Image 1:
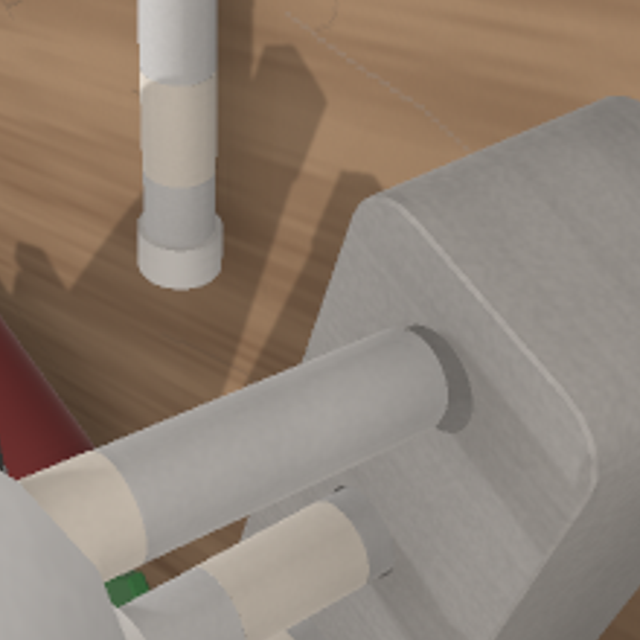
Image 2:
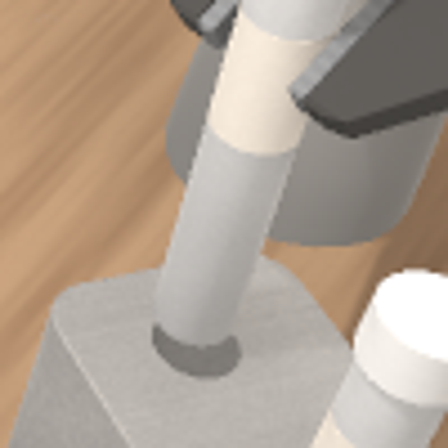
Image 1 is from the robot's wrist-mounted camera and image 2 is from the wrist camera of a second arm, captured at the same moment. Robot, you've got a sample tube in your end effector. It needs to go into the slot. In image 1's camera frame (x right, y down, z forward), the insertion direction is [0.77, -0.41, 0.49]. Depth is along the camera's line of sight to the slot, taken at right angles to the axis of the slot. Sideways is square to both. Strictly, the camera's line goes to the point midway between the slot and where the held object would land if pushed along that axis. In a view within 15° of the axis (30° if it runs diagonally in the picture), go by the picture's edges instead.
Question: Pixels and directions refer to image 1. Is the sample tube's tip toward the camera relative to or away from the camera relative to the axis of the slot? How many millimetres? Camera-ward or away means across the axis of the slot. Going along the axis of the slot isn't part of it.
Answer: toward, 1.7 mm
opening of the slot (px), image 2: (196, 344)
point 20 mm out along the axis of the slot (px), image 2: (243, 227)
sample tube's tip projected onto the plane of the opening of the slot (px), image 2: (186, 333)
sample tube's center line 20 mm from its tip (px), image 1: (227, 458)

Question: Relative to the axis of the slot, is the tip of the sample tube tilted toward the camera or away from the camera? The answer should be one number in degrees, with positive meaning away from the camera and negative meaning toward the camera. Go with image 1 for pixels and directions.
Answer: 0.7

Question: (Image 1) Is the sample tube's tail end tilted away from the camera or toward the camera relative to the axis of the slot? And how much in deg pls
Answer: toward, 0.7 degrees
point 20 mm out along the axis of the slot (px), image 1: (254, 470)

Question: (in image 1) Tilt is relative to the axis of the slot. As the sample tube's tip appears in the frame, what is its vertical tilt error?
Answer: Tip tilted down

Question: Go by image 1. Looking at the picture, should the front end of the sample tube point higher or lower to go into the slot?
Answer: higher
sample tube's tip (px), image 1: (415, 376)
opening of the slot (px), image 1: (433, 379)
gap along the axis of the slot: 2.6 mm
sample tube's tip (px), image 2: (192, 318)
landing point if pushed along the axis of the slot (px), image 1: (437, 365)
